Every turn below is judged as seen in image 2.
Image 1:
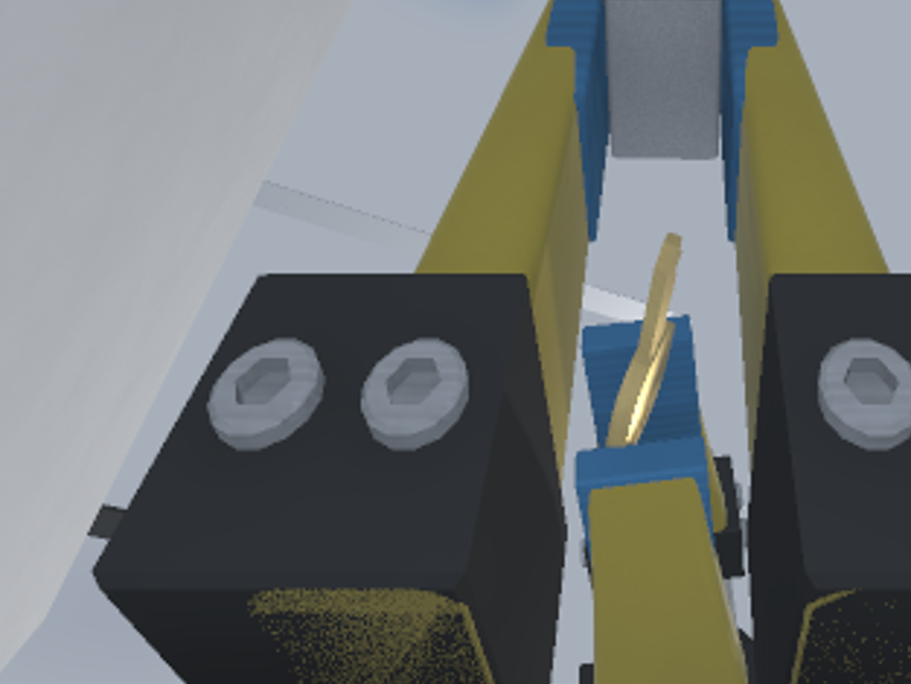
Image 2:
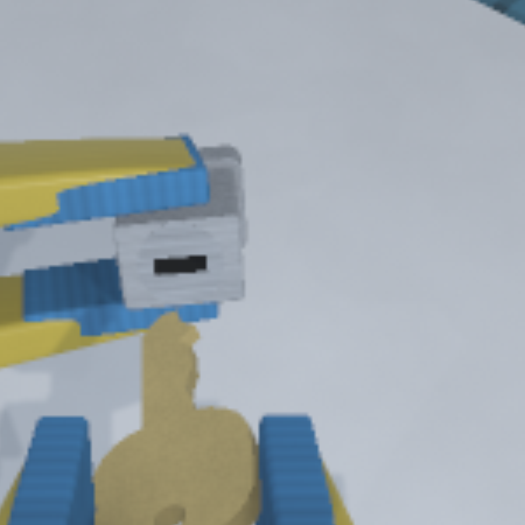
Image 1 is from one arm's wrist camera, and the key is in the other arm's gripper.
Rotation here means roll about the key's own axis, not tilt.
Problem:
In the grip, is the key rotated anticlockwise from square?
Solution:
Yes

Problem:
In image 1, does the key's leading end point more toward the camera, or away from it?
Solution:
Toward
